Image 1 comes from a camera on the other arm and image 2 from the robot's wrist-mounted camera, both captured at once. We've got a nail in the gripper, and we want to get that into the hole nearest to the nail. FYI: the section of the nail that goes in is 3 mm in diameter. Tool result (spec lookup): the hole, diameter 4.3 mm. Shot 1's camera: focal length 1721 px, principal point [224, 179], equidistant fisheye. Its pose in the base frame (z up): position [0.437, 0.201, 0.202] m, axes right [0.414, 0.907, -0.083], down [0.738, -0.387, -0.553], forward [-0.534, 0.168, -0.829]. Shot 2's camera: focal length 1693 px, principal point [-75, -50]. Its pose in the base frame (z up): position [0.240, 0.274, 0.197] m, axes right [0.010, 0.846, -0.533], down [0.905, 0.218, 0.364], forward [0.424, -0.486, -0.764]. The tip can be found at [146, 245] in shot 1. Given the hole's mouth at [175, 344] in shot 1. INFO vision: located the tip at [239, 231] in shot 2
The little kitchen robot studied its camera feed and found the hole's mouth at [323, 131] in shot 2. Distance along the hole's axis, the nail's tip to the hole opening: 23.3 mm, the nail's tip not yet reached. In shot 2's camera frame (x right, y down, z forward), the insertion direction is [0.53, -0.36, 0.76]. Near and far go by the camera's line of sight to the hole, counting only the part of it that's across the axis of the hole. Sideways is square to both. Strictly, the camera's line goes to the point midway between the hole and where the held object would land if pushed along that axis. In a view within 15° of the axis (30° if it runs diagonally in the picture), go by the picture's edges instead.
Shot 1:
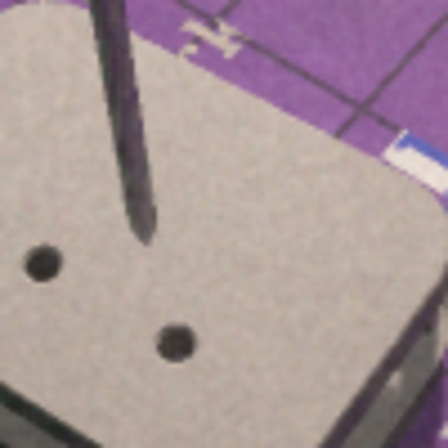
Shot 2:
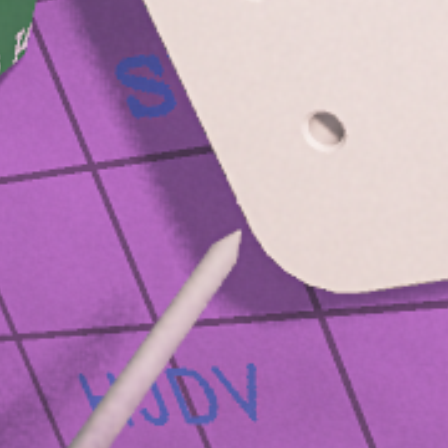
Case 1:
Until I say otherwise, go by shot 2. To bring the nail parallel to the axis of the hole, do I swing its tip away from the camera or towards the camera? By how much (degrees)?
1.4° away

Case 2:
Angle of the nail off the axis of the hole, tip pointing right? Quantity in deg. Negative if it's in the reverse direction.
-2.2

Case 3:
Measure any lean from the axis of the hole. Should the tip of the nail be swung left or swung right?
It should be swung right.

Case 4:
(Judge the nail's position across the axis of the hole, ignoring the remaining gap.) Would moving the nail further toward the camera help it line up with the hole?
Yes
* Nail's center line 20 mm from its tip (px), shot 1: [128, 137]
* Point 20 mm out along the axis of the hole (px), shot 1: [155, 254]
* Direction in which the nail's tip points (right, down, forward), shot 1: [0.04, 0.53, 0.84]
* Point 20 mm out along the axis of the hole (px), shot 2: [258, 214]
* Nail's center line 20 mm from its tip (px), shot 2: [163, 340]
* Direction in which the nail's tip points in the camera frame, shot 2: [0.51, -0.40, 0.76]
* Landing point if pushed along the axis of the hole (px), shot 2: [317, 134]
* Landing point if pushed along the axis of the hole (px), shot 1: [171, 351]
